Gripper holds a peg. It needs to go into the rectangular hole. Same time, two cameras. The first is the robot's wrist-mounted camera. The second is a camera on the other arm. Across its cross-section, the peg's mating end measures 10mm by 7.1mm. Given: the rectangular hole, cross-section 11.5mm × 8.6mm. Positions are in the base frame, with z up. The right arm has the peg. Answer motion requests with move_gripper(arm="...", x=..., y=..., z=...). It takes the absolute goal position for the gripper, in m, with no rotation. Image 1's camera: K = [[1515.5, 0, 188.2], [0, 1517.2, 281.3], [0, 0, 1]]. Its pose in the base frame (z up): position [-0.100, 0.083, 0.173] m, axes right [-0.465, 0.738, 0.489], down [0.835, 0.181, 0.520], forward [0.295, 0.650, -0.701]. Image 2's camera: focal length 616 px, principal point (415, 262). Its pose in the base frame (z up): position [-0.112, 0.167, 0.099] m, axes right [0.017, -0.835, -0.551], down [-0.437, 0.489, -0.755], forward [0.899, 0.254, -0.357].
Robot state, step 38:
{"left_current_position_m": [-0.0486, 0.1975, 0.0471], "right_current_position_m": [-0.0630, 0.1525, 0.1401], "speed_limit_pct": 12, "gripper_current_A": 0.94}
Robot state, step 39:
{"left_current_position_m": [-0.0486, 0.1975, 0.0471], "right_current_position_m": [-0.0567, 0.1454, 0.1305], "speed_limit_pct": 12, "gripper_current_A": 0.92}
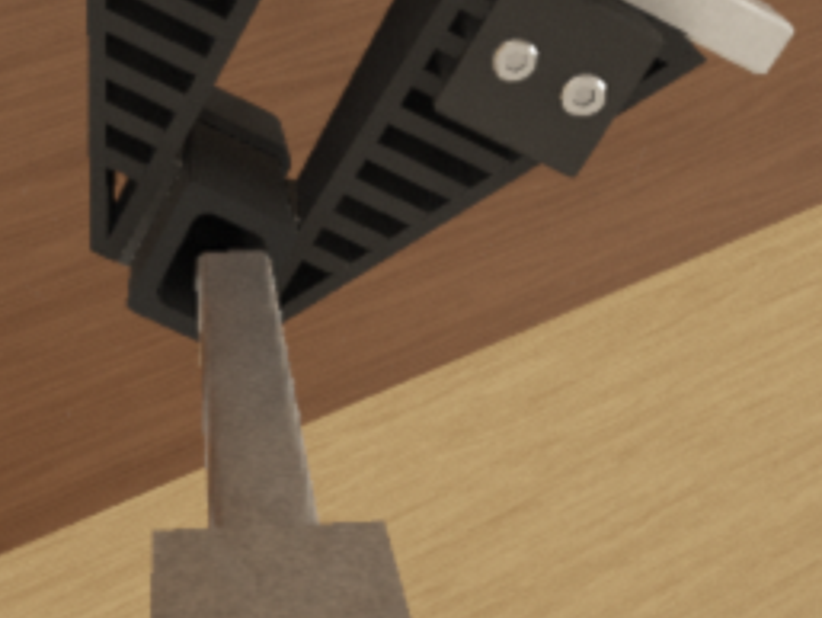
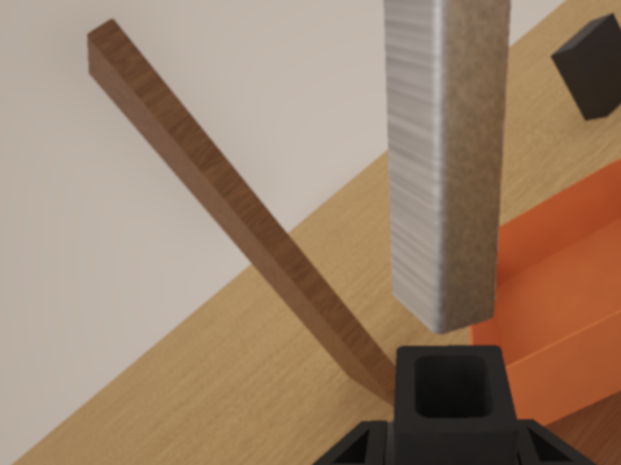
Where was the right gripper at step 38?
[-0.0630, 0.1525, 0.1401]
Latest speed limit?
12%
